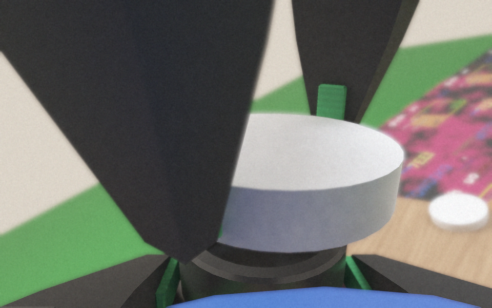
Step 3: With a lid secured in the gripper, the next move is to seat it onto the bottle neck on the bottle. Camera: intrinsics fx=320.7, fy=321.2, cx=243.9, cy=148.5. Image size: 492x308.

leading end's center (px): [274, 183]
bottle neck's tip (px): [261, 221]
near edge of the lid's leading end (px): [275, 253]
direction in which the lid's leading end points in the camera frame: [0.00, 0.95, 0.32]
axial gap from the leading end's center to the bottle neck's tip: 15.8 mm
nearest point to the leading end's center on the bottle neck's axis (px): [262, 169]
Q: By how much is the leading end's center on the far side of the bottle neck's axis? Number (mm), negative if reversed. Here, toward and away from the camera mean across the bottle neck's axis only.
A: -8.6
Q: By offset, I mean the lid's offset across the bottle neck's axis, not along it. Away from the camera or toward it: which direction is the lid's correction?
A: Away from the camera.
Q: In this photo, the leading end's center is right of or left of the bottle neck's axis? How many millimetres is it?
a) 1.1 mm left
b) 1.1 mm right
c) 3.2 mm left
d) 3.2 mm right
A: d
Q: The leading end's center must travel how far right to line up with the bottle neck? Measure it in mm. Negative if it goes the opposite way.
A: -3.2
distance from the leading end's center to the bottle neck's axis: 9.1 mm
